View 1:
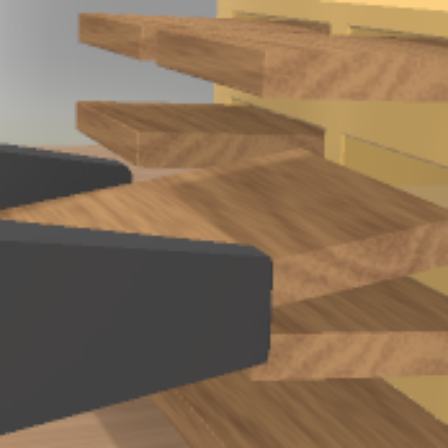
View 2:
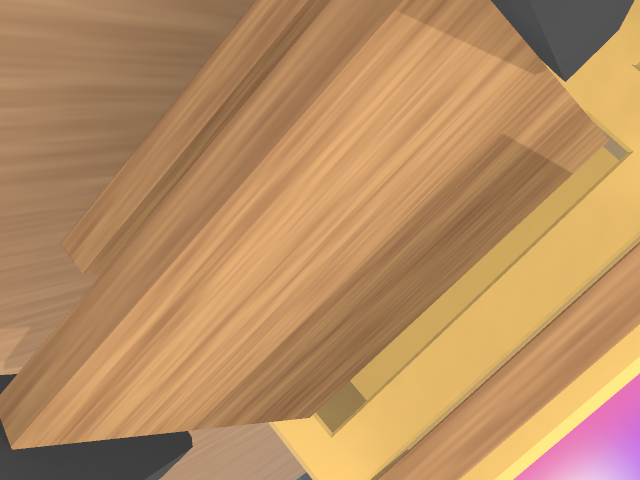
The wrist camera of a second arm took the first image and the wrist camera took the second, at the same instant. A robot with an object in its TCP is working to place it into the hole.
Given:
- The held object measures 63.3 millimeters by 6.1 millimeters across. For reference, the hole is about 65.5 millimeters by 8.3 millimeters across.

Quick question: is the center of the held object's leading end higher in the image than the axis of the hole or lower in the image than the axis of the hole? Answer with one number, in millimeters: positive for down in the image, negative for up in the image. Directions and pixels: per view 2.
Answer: -1.2

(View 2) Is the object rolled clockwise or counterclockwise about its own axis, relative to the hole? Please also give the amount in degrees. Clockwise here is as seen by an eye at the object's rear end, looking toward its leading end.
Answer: 2 degrees clockwise

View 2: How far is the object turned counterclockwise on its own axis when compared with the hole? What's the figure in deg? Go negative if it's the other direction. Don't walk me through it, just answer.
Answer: -2

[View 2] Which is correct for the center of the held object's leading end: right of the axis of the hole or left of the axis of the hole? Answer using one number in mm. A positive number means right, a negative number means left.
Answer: -1.2

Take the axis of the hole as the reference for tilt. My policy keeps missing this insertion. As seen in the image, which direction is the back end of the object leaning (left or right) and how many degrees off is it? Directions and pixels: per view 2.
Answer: Left, 10 degrees

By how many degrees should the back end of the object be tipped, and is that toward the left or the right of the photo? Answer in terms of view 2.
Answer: 10°, toward the right.

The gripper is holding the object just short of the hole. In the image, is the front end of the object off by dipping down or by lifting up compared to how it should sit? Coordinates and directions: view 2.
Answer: down

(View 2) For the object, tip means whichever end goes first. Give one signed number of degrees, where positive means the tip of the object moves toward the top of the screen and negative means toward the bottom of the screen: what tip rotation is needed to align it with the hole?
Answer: 7
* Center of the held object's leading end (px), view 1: (376, 197)
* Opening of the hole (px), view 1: (410, 186)
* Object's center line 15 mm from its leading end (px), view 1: (283, 217)
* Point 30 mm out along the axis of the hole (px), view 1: (219, 184)
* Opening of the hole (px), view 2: (450, 284)
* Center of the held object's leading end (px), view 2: (434, 277)
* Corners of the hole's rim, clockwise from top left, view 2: (301, 396), (585, 114), (628, 151), (331, 433)
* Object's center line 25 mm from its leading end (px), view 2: (350, 257)
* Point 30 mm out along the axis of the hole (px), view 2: (392, 291)
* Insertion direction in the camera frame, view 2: [0.40, 0.03, 0.92]
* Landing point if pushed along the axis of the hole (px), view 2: (443, 276)
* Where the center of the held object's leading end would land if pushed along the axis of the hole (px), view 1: (410, 197)

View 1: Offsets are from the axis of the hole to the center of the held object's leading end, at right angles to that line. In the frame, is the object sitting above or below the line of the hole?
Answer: Below

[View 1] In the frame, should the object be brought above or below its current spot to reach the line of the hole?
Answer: Above
